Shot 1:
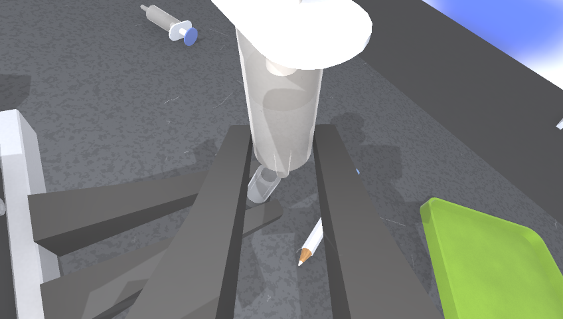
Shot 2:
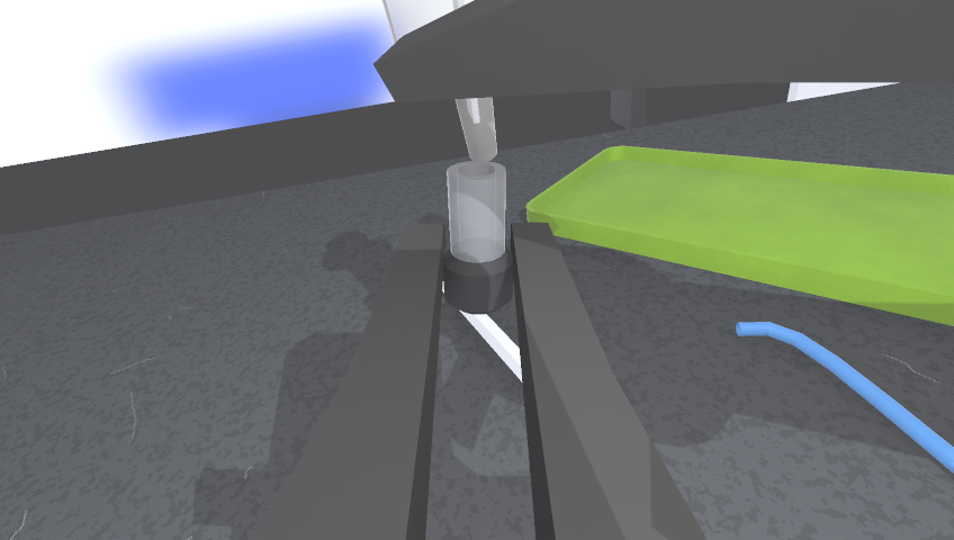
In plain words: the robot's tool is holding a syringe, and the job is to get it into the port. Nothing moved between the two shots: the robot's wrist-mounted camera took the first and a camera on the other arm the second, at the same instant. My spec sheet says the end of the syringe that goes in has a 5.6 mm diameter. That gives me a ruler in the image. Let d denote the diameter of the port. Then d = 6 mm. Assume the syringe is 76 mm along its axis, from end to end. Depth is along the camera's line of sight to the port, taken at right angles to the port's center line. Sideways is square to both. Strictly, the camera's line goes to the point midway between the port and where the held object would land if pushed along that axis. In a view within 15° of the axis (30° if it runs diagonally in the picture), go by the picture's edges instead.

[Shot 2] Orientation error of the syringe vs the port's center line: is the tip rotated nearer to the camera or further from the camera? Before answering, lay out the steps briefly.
If it were straight, the syringe would be seen about 73° from end-on
It's seen about 53° from end-on
Its tail end leans 73 - 53 = 20° nearer to the camera, so its tip points further from the camera
Answer: Further

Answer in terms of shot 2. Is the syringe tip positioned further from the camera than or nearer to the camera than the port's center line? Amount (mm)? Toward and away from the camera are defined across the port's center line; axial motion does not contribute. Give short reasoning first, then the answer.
Shot 2: tip at [483, 153], port at [476, 169]
Shot 1: tip at [282, 172], port at [269, 174]
Let g be the gap along the axis, d the offset away from shot 2's camera, and s the offset to the right in shot 2
s ≈ 1.2 mm
In shot 2 it looks 2.6 mm out along the axis: 0.95 g + 0.32 d = 2.6
In shot 1 it looks 3.6 mm across the axis (right is positive): 0.57 d + 0.82 s = 3.6
Solving: g = 1.2 mm, d = 4.6 mm
Answer: 4.6 mm further

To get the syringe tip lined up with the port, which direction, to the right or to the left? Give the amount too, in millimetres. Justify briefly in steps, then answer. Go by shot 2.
Tip at [483, 153], port at [476, 169]
Gap along the axis ≈ 1.1 mm
Pushed straight in, it lands at [483, 160]
Its miss has a component of 7.4 px to the right
Scale that way ≈ 6.36 px/mm
Offset = 7.4 / 6.36 = 1.2 mm
Answer: 1.2 mm left

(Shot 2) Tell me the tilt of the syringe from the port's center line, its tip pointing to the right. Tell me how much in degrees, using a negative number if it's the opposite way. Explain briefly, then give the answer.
Tip at [483, 153]
10 mm back along its center line: [473, 97]
If it were straight, that would be at [482, 87]
The difference has a component of 9.1 px to the left
At about 6.79 px/mm, that's 9.1 / 6.79 = 1.3 mm
Its tail end leans asin(1.3 / 10) = 7° that way, so its tip points to the right
Answer: 7

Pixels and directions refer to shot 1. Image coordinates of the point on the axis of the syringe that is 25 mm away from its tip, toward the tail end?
[282, 127]

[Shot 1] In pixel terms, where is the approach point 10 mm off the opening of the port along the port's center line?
[279, 159]

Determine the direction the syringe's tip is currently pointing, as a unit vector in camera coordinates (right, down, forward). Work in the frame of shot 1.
[0.02, 0.55, 0.84]

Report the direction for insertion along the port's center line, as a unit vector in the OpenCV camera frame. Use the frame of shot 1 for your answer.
[-0.36, 0.55, 0.76]

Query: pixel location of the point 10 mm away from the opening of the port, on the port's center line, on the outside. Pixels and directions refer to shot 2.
[474, 102]

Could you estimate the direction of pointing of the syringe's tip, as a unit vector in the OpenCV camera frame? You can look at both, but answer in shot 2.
[0.16, 0.63, 0.76]

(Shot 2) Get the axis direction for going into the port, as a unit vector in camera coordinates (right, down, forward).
[0.02, 0.87, 0.50]

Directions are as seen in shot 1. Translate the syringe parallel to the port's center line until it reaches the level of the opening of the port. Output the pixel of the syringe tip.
[281, 174]

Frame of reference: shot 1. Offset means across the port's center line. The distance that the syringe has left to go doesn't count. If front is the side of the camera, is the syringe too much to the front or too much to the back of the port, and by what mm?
Too much to the back, 3.3 mm.
